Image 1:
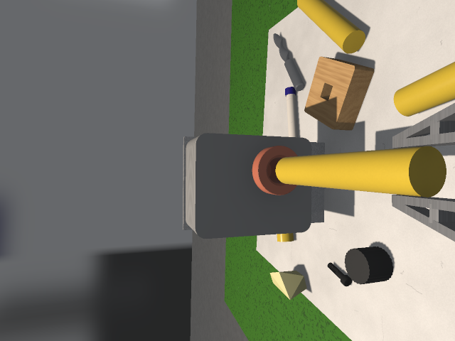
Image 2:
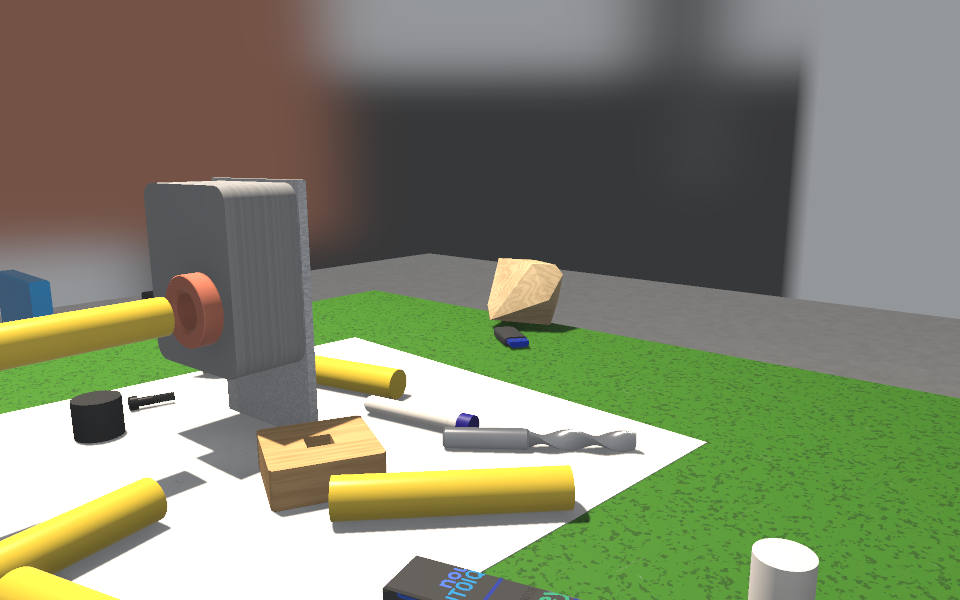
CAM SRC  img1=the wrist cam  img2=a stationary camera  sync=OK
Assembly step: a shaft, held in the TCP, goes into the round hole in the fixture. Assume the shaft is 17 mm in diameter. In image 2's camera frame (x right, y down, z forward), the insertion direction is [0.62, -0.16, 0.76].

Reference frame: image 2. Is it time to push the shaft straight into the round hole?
Yes. It's lined up and straight, so slide it straight in.
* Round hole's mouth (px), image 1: (280, 170)
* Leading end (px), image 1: (287, 170)
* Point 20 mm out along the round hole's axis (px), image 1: (296, 170)
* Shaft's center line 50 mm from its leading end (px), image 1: (342, 170)
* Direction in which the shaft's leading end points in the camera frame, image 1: [-0.31, 0.00, 0.95]
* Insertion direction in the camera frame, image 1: [-0.31, 0.00, 0.95]
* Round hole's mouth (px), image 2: (184, 312)
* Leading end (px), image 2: (164, 316)
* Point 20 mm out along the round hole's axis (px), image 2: (139, 320)
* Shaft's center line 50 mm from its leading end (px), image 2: (36, 340)
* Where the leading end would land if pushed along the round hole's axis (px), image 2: (184, 312)
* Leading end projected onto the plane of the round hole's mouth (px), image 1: (280, 170)
